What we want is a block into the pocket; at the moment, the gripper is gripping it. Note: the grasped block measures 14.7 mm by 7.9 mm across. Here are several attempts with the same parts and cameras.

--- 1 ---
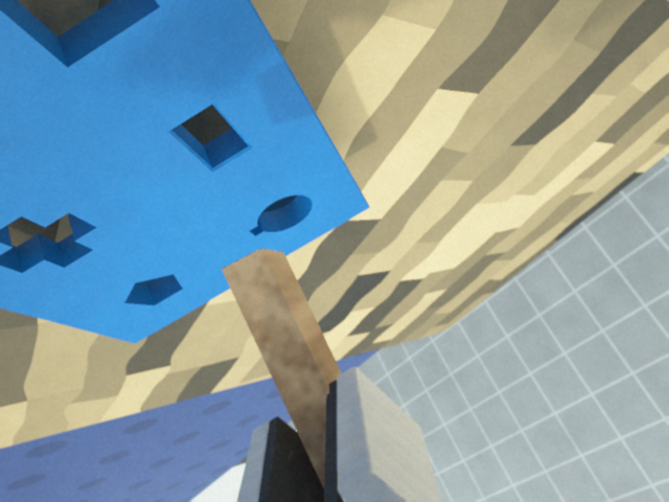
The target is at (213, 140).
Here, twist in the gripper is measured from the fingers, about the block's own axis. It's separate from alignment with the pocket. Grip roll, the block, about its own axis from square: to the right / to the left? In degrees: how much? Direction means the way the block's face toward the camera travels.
12° right
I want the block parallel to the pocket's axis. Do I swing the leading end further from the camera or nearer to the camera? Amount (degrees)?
18° further
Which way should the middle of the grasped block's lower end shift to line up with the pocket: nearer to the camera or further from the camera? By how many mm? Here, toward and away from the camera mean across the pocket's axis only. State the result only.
0.4 mm nearer
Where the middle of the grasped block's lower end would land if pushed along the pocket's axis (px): (204, 145)

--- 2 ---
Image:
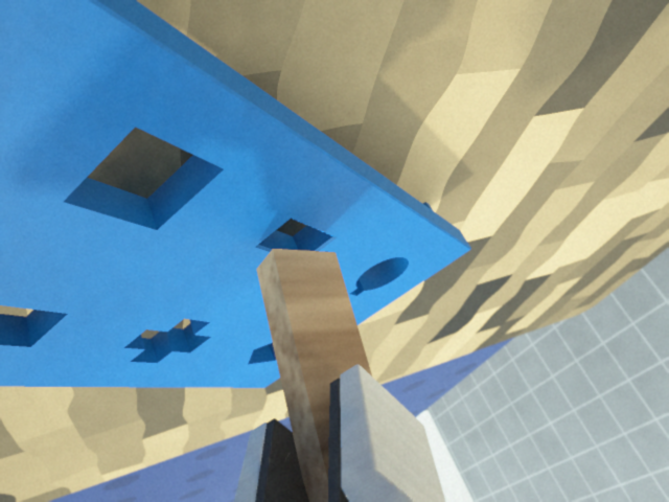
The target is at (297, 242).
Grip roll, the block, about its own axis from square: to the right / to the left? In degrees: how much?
26° left
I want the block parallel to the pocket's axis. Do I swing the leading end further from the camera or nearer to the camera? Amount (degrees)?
1° further
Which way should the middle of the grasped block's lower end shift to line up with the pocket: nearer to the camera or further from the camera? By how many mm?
3.7 mm further
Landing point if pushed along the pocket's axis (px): (286, 237)

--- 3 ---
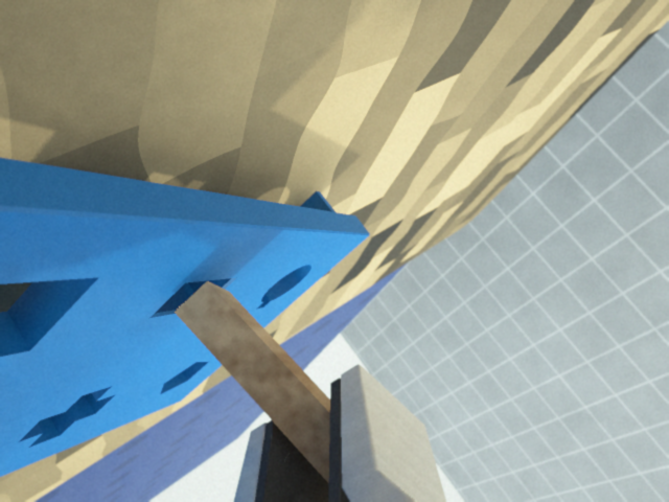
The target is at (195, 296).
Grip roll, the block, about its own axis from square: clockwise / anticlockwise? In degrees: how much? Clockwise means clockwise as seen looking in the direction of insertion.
22° clockwise
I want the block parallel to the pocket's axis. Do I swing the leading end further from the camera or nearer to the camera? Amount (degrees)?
0°
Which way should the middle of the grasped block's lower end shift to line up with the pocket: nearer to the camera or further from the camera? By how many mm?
2.7 mm further
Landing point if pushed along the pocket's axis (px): (196, 291)

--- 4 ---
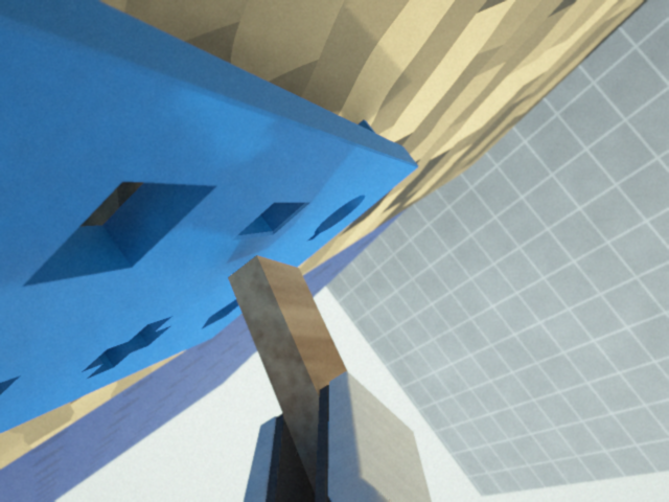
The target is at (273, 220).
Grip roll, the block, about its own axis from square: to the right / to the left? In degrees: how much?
0°
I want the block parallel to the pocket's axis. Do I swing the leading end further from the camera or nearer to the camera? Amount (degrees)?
17° nearer
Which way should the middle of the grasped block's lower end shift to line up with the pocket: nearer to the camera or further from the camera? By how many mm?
11.7 mm nearer
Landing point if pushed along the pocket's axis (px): (251, 253)

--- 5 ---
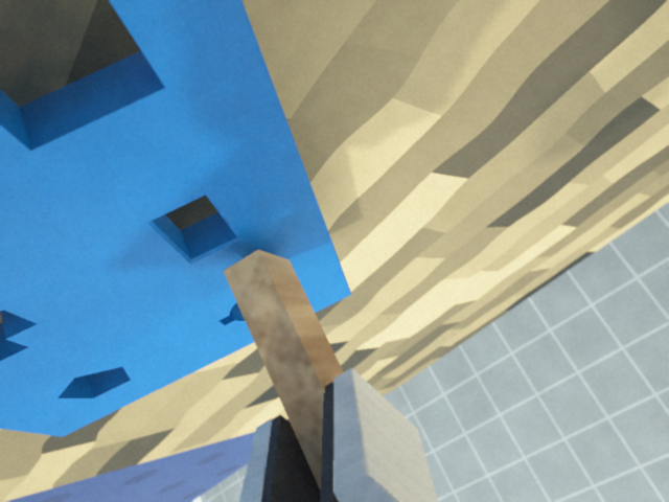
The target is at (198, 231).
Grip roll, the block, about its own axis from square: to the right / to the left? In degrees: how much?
9° right
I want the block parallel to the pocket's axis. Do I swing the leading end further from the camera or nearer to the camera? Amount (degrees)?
9° further
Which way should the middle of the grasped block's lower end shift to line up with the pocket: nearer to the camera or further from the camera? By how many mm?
14.3 mm nearer
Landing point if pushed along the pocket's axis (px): (252, 253)

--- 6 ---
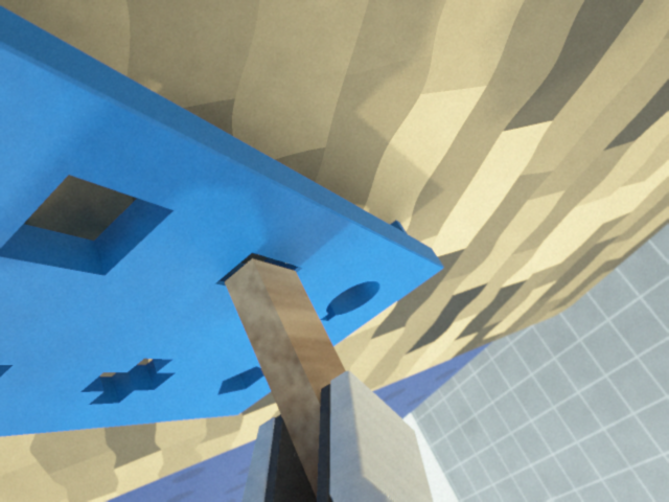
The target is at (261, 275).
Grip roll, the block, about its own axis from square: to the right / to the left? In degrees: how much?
1° left
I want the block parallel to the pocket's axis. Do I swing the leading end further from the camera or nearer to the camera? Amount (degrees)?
0°
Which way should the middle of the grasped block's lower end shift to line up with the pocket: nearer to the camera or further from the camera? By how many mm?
0.0 mm
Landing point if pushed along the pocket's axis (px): (261, 275)
